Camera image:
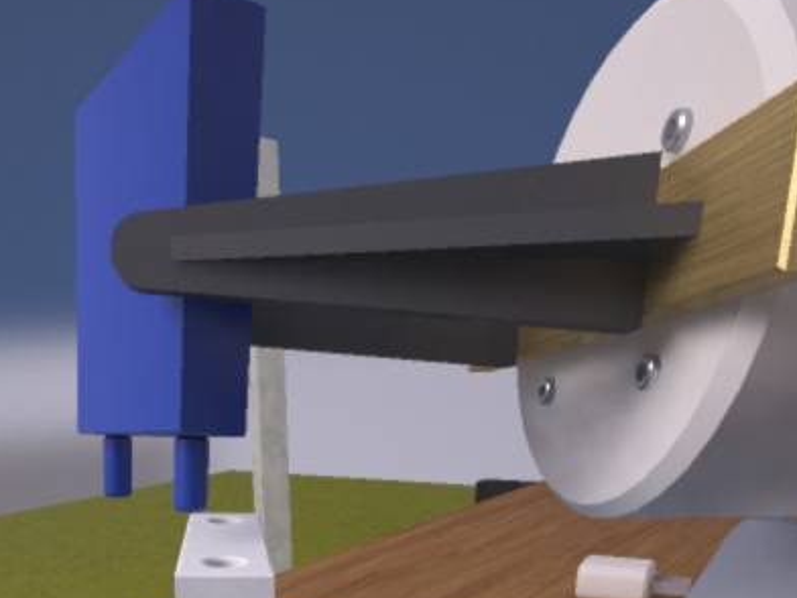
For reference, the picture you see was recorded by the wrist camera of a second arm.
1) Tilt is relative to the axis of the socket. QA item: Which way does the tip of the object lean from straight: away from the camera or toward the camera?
The tip leans 5° toward the camera.
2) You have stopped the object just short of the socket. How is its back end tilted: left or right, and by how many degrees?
Right, 3°
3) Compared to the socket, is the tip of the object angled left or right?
Left.
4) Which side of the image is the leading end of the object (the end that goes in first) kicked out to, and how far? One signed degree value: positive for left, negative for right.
3°
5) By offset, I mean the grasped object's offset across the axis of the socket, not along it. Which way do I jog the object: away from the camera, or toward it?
toward
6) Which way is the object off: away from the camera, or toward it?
away
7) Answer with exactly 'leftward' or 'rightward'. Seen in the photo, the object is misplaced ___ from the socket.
leftward
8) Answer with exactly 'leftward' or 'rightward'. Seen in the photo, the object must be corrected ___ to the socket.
rightward
